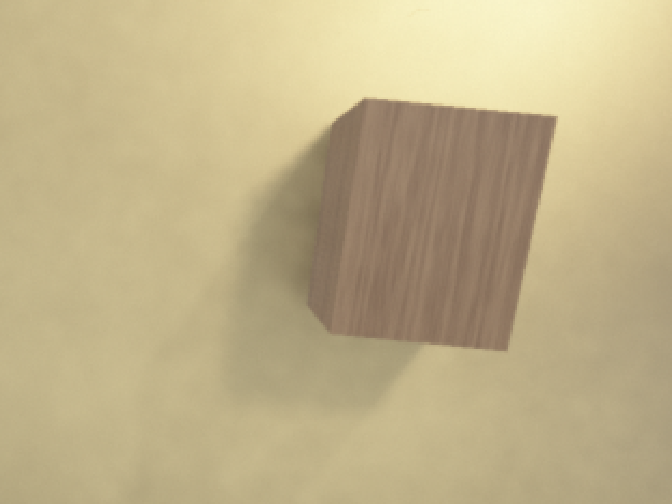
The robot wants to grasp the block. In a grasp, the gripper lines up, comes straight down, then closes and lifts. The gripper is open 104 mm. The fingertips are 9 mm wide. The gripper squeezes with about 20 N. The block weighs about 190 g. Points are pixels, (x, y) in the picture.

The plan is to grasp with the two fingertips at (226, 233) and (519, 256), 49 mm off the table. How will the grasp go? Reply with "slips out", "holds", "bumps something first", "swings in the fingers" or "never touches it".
holds
